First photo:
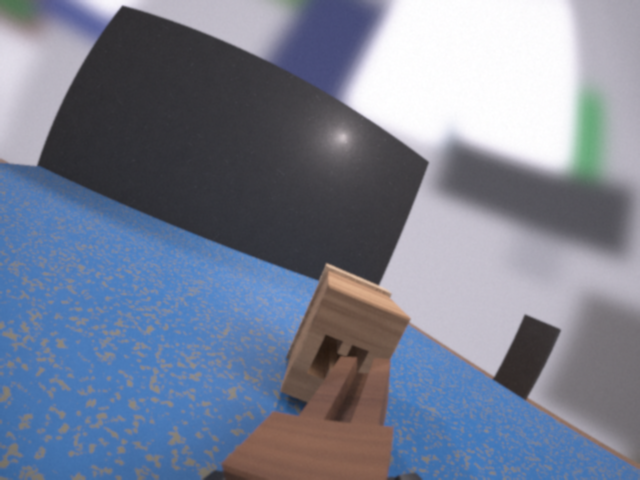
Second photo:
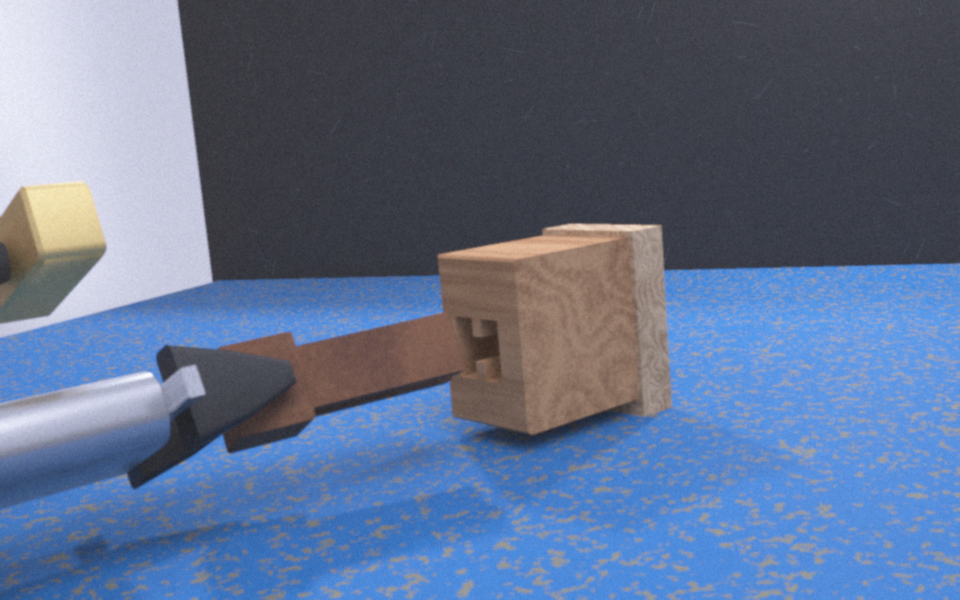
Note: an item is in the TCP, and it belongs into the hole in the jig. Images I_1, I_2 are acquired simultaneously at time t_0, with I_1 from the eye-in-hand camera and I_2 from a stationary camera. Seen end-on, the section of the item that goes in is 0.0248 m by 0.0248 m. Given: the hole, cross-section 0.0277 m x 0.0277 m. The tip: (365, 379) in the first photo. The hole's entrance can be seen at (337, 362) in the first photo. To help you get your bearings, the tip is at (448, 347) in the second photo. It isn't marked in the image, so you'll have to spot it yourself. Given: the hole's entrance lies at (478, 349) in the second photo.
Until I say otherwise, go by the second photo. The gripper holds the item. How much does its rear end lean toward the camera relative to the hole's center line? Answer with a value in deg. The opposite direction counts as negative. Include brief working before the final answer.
Tip at (448, 347)
50 mm back along its center line: (334, 375)
If it were straight, that would be at (349, 373)
The difference has a component of 18.6 px away from the camera
At about 1.37 px/mm, that's 18.6 / 1.37 = 13.6 mm
Its rear end leans asin(13.6 / 50) = 16° that way, so its tip points toward the camera
=> -16
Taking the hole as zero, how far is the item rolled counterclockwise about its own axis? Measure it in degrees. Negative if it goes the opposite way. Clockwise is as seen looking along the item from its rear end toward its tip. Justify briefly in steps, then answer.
Across its tip, its midline runs from (440, 322) to (456, 373)
Matched to the hole, that would run from (445, 321) to (452, 373)
So it's rolled about 25° counterclockwise
=> 25
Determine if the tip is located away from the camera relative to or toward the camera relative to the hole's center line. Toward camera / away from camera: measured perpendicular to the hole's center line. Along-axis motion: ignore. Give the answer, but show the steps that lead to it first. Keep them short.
The second photo: tip at (448, 347), hole at (478, 349)
The first photo: tip at (365, 379), hole at (337, 362)
Let g be the gap along the axis, d the offset away from the second photo's camera, and s the offset downward in the second photo
s ≈ -3.9 mm
In the second photo it looks 11.8 mm out along the axis: 0.78 g + 0.63 d = 11.8
In the first photo it looks 13.1 mm across the axis (right is positive): -0.97 d - 0.24 s = 13.1
Solving: g = 25.3 mm, d = -12.5 mm
=> Toward
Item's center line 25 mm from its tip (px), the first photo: (356, 402)
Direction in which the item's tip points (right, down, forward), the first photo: [0.28, 0.04, 0.96]
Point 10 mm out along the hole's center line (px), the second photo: (461, 354)
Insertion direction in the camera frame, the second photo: [0.75, -0.17, 0.64]
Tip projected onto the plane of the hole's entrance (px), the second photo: (494, 336)
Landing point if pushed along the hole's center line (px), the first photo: (359, 359)
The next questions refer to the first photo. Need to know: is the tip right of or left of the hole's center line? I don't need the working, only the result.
Right
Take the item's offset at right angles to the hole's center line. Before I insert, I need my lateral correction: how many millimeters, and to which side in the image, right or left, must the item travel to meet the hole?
13.1 mm, left
